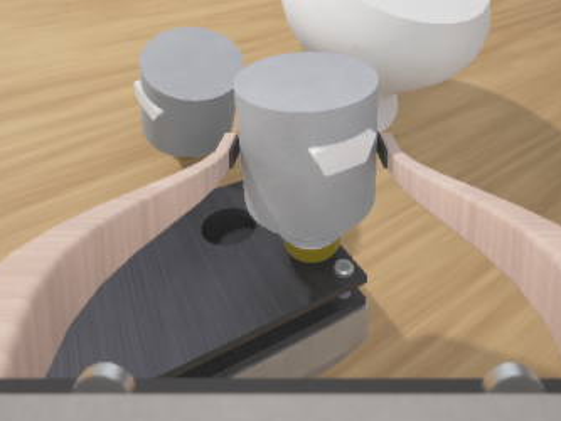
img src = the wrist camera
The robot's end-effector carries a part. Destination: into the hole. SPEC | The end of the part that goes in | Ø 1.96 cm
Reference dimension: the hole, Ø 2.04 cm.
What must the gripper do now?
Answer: Tilt the part's rear end 2° right, pivoting on its tip. Move the part 29.7 mm left and 13.4 mm farther from the camera. Then push it straight in.
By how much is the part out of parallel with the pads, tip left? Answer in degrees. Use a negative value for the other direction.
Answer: -2
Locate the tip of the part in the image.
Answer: (312, 241)
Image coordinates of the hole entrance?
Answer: (229, 225)
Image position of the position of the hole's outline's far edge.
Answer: (230, 208)
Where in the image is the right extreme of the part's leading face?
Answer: (338, 239)
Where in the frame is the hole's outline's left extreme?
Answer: (201, 227)
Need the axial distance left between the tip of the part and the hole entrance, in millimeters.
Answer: 1.9 mm
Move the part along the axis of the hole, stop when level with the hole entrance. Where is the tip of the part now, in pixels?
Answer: (312, 246)
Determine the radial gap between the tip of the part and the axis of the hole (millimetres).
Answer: 32.6 mm
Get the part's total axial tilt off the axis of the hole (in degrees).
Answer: 3°
